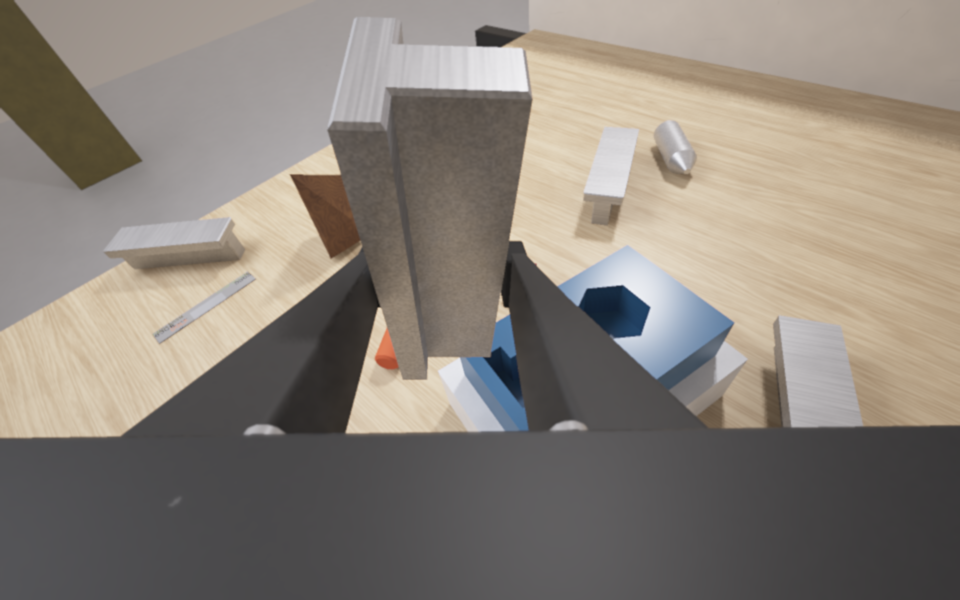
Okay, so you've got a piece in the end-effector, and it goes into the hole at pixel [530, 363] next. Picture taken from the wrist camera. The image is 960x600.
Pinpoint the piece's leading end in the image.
(447, 341)
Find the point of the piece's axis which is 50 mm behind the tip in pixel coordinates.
(445, 277)
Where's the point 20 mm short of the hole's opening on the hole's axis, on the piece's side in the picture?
(529, 343)
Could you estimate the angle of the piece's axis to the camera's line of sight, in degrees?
26°
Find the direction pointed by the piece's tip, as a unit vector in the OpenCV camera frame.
[-0.05, 0.52, 0.86]
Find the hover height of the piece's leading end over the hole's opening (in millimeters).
57 mm
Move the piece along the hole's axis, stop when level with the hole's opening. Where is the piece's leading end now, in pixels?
(465, 400)
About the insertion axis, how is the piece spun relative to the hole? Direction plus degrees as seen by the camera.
CW 31°
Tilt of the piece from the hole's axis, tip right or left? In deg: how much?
left, 8°
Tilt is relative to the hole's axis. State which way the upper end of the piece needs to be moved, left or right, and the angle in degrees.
Left, 8 degrees
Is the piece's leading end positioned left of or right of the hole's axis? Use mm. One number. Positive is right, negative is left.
-39
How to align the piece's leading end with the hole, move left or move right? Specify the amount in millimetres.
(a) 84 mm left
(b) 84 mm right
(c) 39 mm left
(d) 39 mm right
d
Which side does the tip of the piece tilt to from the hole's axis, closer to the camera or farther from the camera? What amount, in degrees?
farther, 10°
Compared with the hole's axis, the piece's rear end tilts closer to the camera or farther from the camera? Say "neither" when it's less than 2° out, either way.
closer
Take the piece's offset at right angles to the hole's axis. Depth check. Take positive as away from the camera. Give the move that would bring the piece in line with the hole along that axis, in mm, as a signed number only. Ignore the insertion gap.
+17
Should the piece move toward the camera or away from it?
away
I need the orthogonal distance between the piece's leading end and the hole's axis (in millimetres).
42 mm
